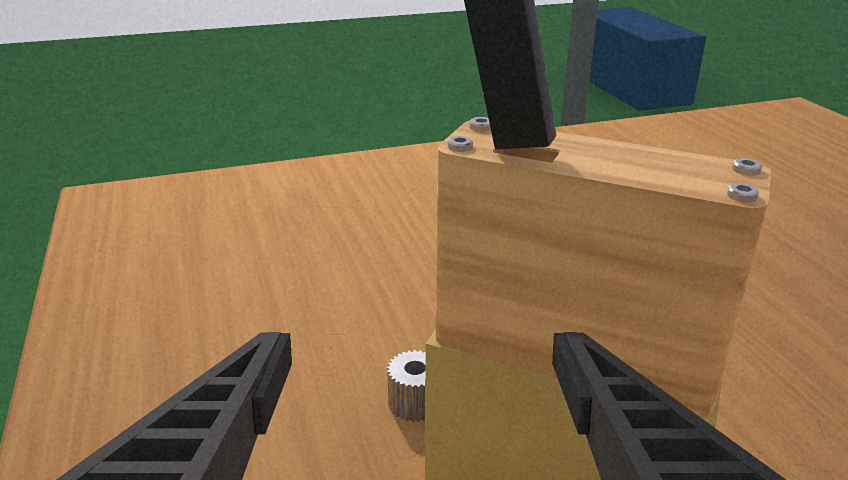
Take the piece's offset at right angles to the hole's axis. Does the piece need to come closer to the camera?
No.

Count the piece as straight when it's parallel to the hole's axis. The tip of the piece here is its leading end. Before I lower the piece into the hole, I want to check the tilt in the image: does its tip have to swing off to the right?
No

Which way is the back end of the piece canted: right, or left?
It's canted left.
